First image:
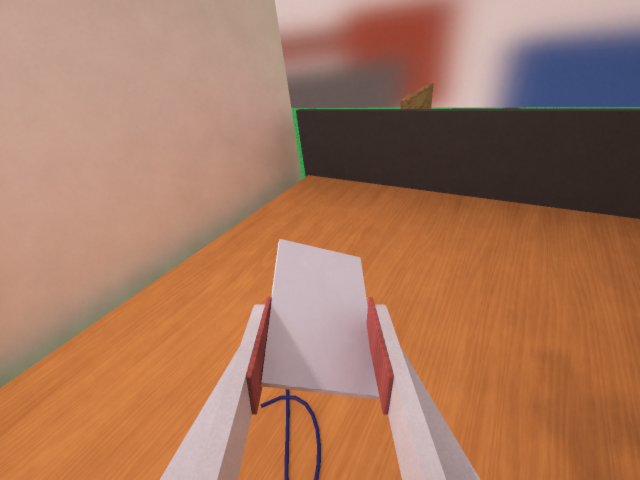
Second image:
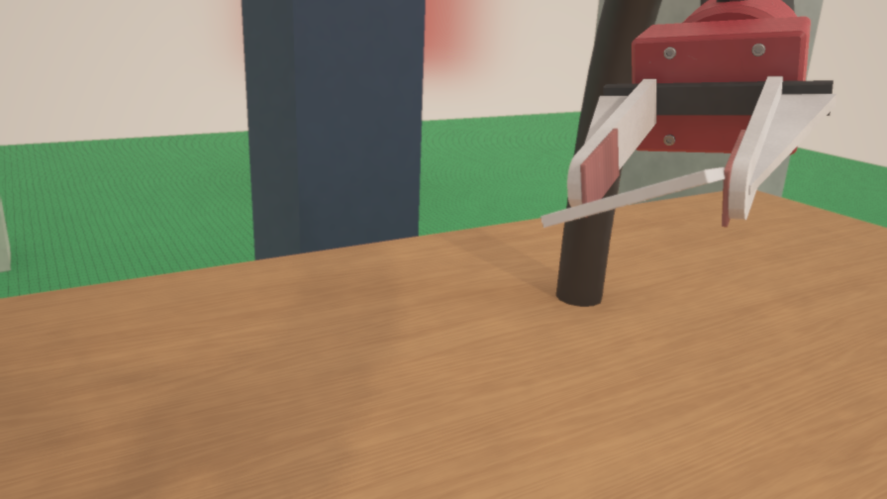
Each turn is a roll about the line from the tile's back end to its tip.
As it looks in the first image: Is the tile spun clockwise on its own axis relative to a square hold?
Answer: yes
